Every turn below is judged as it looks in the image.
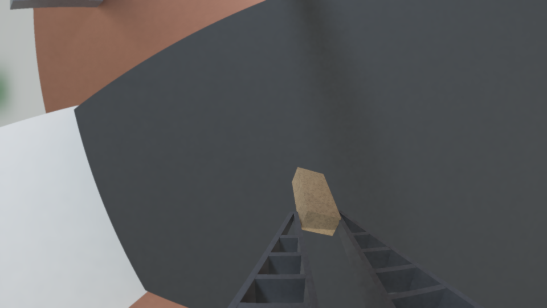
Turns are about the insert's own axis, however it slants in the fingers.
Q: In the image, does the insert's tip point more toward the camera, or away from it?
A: away

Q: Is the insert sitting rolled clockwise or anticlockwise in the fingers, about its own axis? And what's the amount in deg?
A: 17° clockwise
